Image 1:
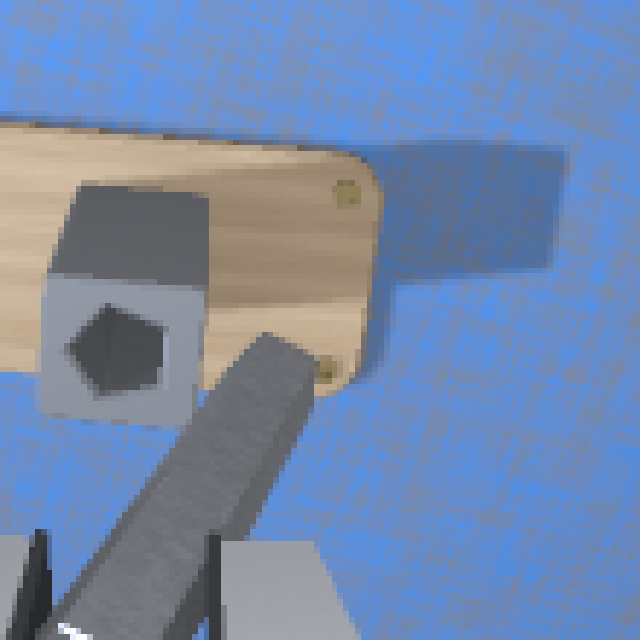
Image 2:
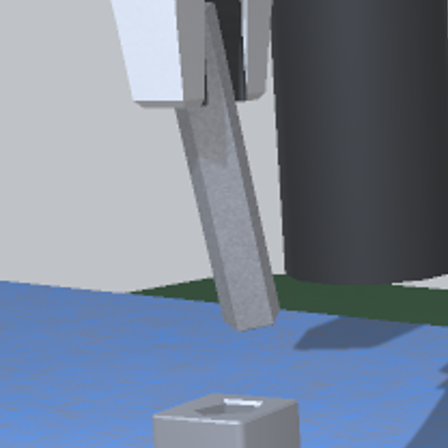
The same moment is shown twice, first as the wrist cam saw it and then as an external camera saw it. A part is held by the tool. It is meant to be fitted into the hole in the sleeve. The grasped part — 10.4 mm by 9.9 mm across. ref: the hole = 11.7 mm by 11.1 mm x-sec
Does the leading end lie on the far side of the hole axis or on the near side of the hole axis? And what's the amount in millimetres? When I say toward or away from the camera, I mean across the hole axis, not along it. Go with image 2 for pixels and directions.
17 mm to the far side

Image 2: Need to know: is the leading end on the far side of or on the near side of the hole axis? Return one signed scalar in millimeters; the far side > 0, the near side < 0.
17

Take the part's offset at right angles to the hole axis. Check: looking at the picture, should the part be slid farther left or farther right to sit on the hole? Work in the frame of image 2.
Farther left

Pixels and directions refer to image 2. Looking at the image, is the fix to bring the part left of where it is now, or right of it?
The fix is to bring it left.

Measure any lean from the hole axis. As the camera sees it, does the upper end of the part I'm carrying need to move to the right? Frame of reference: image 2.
Yes

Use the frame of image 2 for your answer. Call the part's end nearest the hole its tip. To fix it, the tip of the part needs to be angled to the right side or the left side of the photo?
It needs to be angled to the left side.

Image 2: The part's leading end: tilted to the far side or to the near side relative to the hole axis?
Far side

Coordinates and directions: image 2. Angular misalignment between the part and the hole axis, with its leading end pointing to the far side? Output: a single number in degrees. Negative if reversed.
14
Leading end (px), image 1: (276, 375)
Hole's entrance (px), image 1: (120, 355)
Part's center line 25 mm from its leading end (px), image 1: (212, 480)
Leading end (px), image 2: (253, 320)
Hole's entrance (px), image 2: (226, 407)
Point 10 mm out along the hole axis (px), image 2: (222, 351)
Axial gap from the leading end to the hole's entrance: 12 mm
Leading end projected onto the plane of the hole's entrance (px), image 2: (257, 385)
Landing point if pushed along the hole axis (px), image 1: (272, 331)

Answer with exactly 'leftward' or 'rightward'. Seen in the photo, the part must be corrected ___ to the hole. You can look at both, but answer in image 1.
leftward
